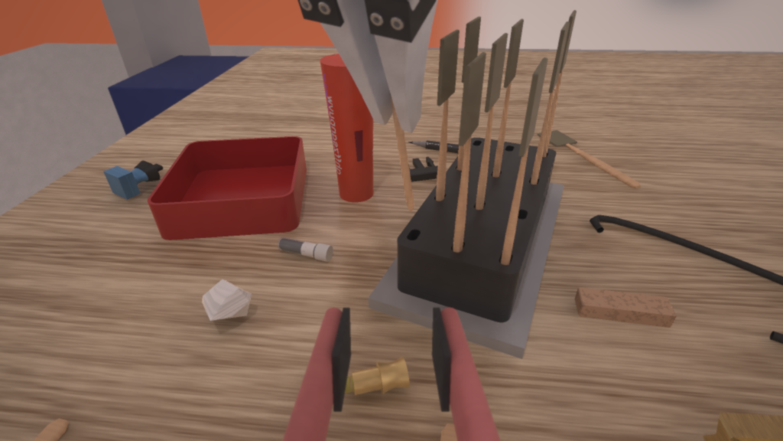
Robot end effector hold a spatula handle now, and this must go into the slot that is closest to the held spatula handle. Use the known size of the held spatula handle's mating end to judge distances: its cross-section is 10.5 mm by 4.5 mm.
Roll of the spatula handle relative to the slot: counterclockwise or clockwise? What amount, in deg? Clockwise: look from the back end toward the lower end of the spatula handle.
29 deg counterclockwise

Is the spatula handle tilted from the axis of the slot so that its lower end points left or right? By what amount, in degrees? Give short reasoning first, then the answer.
Lower end at (410, 208)
50 mm back along its center line: (399, 131)
If it were straight, that would be at (412, 132)
The difference has a component of 12.7 px left
At about 1.8 px/mm, that's 12.7 / 1.8 = 7.1 mm
Its back end leans asin(7.1 / 50) = 8° that way, so its lower end points right
=> 8 deg right

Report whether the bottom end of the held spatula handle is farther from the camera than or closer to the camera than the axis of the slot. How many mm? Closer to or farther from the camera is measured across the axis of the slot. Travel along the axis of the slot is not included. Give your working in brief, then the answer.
Lower end at (410, 208), slot at (413, 234)
Gap along the axis ≈ 24.2 mm
Pushed straight in, it lands at (410, 239)
Its miss has a component of 5.0 px closer to the camera
Scale that way ≈ 0.91 px/mm
Offset = 5.0 / 0.91 = 5.5 mm
=> 5.5 mm closer

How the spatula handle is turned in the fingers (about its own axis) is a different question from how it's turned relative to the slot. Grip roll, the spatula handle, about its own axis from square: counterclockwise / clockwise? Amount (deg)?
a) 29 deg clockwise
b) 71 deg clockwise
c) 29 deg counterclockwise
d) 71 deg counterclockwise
c

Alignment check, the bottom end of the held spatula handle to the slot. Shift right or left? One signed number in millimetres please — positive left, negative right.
-2.1

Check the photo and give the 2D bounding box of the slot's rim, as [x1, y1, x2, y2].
[406, 229, 420, 240]

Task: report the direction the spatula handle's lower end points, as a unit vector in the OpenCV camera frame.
[0.15, 0.85, 0.51]

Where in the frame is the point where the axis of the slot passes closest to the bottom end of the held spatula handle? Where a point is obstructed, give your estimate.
(414, 203)
